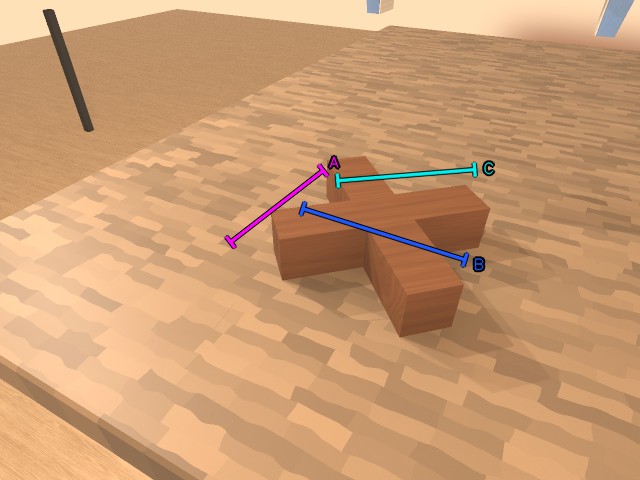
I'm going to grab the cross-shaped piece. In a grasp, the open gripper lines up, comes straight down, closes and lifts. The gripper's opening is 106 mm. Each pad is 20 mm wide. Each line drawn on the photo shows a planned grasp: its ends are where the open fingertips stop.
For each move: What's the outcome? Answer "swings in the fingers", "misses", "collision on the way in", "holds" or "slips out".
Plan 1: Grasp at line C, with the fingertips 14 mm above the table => collision on the way in
